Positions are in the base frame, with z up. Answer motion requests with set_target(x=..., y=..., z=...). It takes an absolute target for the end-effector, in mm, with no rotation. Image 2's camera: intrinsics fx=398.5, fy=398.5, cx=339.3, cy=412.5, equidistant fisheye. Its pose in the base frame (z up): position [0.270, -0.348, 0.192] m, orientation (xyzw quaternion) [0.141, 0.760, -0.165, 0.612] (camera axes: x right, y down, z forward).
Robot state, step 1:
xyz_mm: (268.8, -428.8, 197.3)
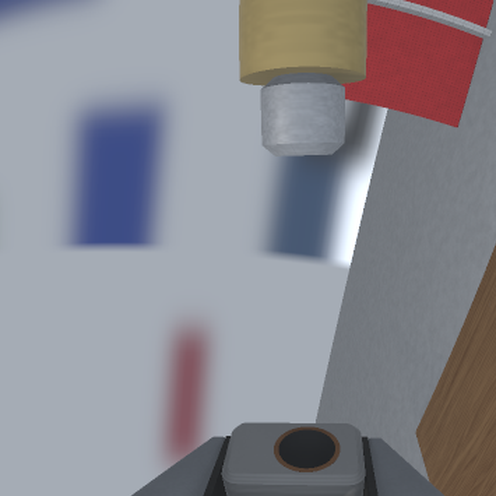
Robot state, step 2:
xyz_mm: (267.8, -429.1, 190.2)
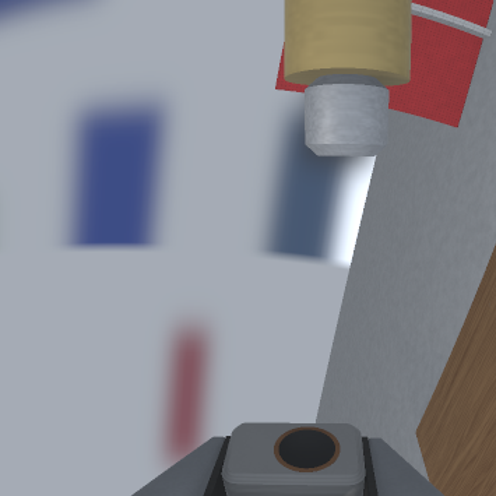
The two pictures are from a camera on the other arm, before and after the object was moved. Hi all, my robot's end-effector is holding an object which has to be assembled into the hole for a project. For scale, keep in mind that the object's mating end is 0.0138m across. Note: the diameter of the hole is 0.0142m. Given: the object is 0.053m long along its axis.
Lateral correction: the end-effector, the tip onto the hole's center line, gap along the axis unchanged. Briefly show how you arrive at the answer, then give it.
Now at (267.8, -429.1, 190.2)
Move by (1.5, -0.7, 7.0)
x: 267.8 + 1.5 = 269.3
y: -429.1 - 0.7 = -429.8
z: 190.2 + 7.0 = 197.2
=> set_target(x=269.3, y=-429.8, z=197.2)
